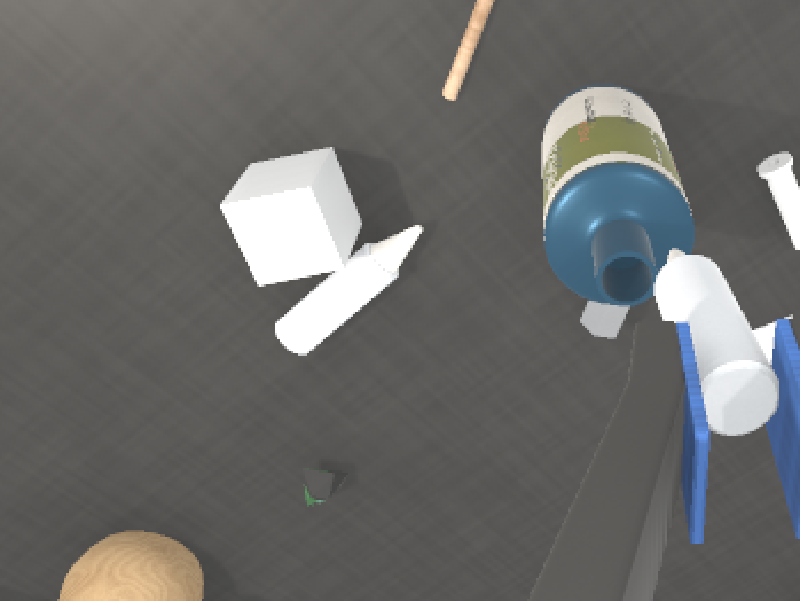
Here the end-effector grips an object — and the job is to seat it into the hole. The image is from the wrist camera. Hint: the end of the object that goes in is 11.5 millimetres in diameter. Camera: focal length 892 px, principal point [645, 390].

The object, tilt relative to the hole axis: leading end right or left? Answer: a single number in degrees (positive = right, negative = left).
-3
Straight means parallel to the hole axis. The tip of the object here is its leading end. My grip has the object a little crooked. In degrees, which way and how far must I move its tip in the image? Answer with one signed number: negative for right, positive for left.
-3°
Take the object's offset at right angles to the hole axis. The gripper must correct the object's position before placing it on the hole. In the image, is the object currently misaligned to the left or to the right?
To the right
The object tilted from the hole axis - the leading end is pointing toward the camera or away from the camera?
away
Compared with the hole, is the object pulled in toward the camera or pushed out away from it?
Pulled in
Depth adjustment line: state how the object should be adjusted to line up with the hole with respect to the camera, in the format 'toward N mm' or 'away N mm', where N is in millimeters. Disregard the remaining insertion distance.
away 8 mm
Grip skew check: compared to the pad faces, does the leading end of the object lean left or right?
left
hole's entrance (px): [627, 279]
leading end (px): [674, 253]
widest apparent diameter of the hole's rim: 51 px
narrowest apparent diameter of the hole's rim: 45 px
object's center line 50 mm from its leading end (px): [720, 358]
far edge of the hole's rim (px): [632, 301]
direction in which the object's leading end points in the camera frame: [-0.14, -0.51, 0.85]
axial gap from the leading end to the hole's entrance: 8 mm
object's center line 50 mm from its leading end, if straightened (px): [708, 372]
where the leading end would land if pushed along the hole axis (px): [669, 238]
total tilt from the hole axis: 4 deg
